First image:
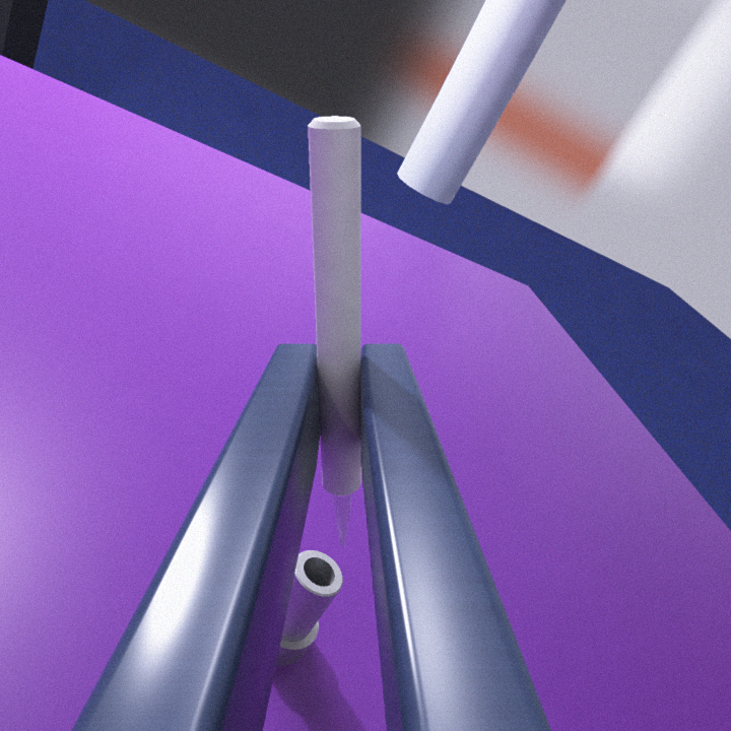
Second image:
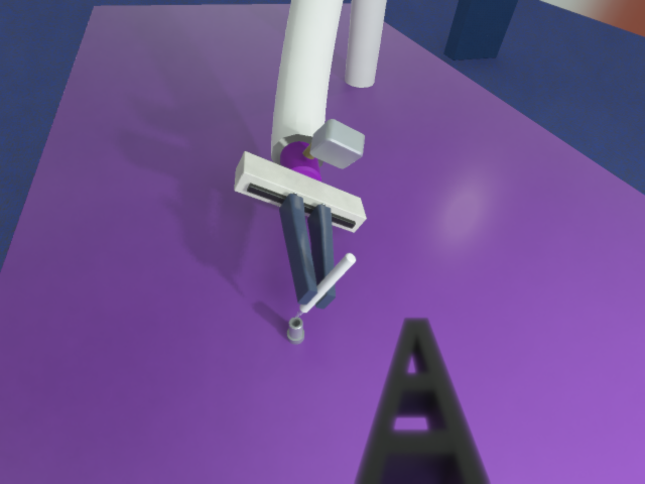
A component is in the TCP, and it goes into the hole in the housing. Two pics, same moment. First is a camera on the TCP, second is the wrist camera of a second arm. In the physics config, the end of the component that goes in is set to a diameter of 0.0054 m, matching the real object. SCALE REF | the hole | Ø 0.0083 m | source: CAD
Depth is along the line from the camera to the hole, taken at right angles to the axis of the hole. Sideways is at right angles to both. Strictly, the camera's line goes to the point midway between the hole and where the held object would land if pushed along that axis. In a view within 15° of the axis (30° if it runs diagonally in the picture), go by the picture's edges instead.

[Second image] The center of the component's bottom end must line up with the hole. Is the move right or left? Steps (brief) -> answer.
Tip at [294, 318], hole at [295, 322]
Gap along the axis ≈ 9.1 mm
Pushed straight in, it lands at [294, 324]
Its miss has a component of 1.8 px left
Scale that way ≈ 1.07 px/mm
Offset = 1.8 / 1.07 = 1.7 mm
So: right
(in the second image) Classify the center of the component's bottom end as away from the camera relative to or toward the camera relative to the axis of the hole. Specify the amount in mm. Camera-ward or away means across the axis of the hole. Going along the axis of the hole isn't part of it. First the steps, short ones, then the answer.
The second image: tip at [294, 318], hole at [295, 322]
The first image: tip at [342, 545], hole at [319, 571]
Let g be the gap along the axis, d the offset away from the second image's camera, and s the offset to the right in the second image
s ≈ -1.7 mm
In the second image it looks 3.4 mm out along the axis: 0.53 g + 0.85 d = 3.4
In the first image it looks 8.0 mm out along the axis: 0.72 g - 0.66 d - 0.21 s = 8.0
Solving: g = 9.1 mm, d = -1.7 mm
So: toward, 1.7 mm
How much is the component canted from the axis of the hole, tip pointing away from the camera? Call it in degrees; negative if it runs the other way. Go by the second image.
-1
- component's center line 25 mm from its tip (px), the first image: [341, 459]
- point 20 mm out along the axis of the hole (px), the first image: [356, 516]
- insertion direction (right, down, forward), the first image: [-0.45, 0.77, 0.44]
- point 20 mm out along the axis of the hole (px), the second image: [296, 310]
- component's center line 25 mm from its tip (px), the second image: [307, 304]
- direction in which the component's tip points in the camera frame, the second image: [-0.51, 0.63, 0.59]
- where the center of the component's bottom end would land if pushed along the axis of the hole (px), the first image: [326, 569]
